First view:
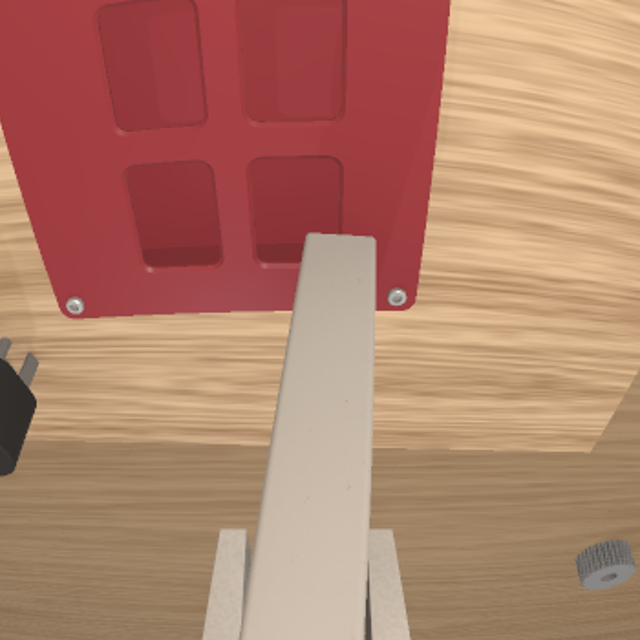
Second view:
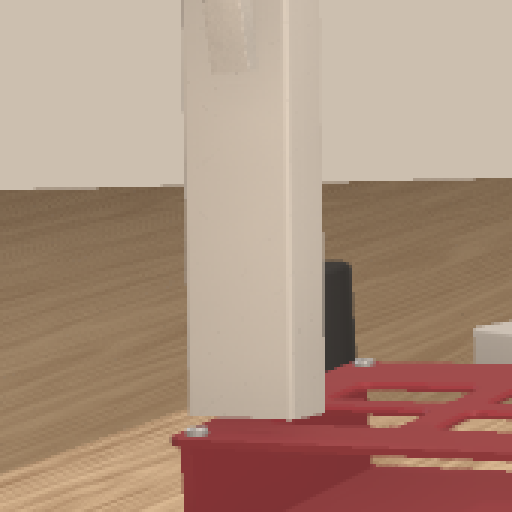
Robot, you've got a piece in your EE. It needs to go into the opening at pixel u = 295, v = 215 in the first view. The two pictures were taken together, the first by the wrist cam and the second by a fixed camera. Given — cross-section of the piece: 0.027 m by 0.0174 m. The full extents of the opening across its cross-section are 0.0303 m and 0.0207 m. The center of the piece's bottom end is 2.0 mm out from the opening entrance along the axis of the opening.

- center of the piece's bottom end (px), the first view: [339, 278]
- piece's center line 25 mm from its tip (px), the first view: [333, 341]
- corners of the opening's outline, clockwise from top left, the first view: [249, 160], [339, 159], [337, 265], [257, 265]
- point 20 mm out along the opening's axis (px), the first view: [294, 260]
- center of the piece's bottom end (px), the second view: [256, 413]
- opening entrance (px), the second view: [350, 415]
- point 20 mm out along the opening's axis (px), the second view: [345, 328]
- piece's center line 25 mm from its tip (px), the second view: [255, 303]
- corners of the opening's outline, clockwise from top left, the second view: [269, 422], [309, 405], [430, 409], [393, 426]
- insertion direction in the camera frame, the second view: [0.08, 0.99, 0.13]
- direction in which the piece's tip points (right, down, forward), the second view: [0.02, 1.00, 0.06]
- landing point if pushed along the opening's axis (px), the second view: [257, 422]
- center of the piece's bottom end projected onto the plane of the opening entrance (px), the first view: [338, 274]
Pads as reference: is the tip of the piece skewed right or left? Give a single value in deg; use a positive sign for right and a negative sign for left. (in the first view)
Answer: +5.3
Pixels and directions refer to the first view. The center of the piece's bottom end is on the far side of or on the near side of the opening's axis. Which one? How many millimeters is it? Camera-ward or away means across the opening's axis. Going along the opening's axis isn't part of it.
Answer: far side, 18.4 mm
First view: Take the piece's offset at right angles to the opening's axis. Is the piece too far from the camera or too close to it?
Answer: Too far from the camera, by 18.4 mm.
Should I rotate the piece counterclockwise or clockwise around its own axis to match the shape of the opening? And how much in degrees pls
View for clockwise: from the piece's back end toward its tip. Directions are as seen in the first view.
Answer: counterclockwise, 0.6°
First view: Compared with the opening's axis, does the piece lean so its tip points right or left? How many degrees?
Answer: right, 5.3°
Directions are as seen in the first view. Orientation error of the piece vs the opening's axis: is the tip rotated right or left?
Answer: right
